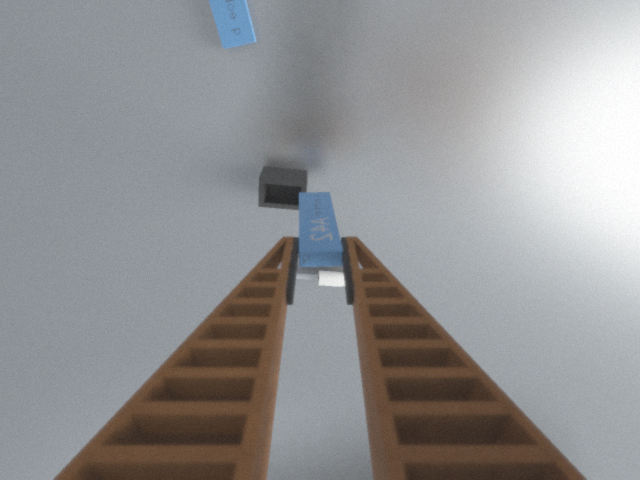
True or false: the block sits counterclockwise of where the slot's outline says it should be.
True.
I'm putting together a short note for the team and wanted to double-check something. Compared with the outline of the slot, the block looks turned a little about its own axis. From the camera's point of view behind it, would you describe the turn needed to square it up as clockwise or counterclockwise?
Clockwise
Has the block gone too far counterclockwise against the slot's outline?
Yes
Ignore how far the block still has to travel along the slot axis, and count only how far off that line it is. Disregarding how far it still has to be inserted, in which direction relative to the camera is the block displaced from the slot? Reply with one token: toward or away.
toward
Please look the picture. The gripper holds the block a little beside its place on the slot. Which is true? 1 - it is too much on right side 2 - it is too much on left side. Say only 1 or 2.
1
